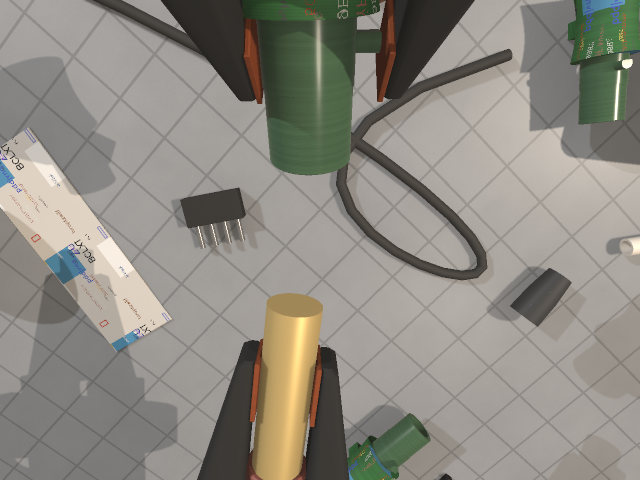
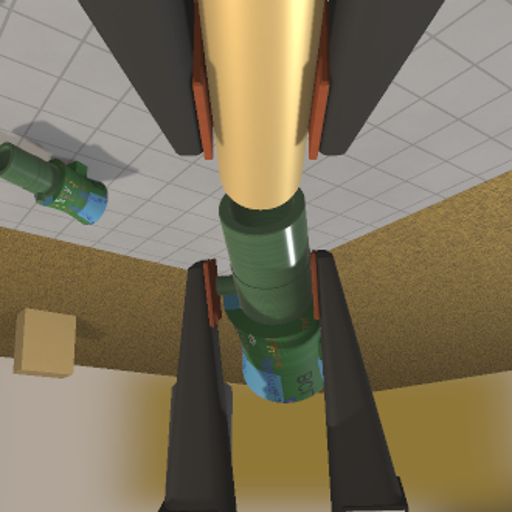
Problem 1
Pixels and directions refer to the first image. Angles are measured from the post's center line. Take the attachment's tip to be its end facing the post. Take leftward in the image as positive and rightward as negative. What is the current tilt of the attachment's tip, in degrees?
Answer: -7°

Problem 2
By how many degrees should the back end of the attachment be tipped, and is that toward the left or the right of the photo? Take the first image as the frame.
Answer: 7°, toward the right.

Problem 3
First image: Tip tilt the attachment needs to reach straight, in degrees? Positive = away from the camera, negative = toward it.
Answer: -21°

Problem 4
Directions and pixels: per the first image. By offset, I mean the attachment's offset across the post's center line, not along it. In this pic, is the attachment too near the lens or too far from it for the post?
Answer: Too far

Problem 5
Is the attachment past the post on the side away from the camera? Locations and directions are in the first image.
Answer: Yes
